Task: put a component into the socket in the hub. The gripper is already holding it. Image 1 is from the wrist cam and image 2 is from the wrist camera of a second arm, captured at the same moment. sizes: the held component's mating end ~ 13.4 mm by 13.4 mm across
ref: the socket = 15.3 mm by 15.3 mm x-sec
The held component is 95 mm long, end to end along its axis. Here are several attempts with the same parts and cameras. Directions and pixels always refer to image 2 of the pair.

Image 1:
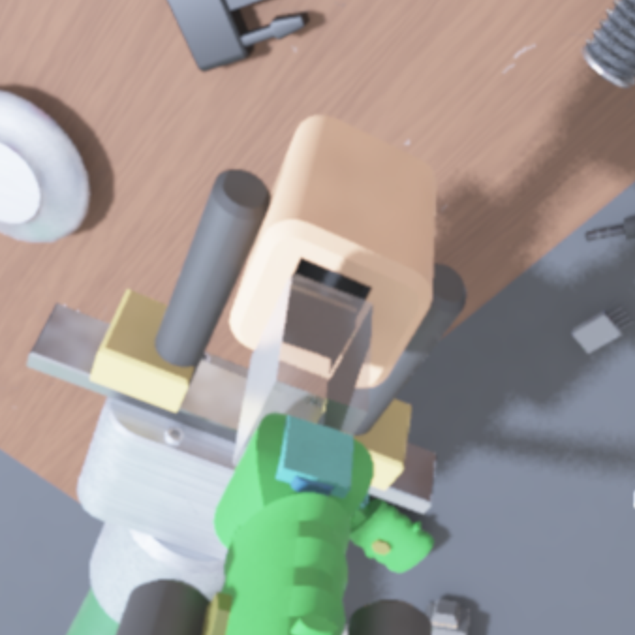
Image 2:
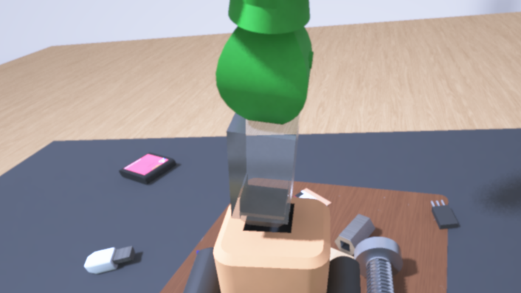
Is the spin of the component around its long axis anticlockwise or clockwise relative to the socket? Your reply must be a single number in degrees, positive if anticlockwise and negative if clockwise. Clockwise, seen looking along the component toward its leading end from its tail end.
0

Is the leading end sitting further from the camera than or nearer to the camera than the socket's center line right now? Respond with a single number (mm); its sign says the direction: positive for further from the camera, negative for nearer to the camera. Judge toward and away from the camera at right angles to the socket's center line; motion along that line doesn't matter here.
-0.4

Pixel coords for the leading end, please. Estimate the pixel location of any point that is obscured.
[264, 215]

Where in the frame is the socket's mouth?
[270, 216]

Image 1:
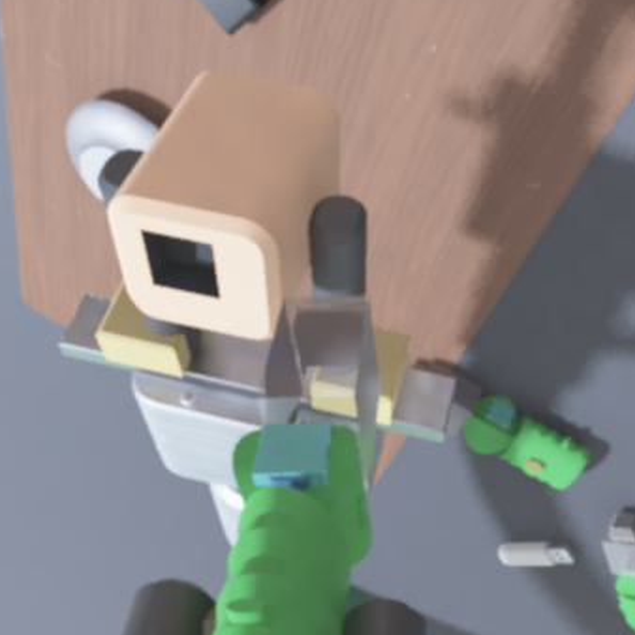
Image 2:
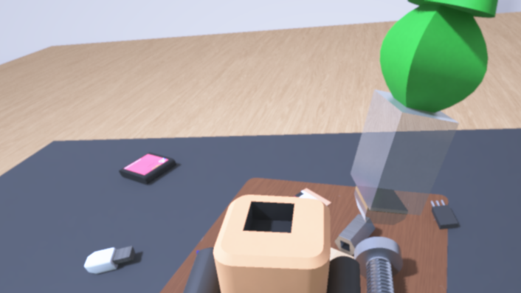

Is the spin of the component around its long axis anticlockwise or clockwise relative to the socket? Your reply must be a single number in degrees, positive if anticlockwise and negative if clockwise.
9

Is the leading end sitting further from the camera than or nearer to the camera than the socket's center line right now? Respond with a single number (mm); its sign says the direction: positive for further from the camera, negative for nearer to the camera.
-0.2

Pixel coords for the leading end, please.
[375, 215]

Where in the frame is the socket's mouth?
[270, 216]
